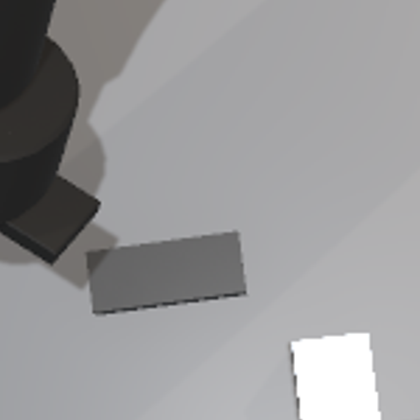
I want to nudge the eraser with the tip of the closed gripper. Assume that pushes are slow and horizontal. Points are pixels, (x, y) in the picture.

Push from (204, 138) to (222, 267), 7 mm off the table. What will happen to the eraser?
It slides, and turns clockwise by about 20° (seen from above).
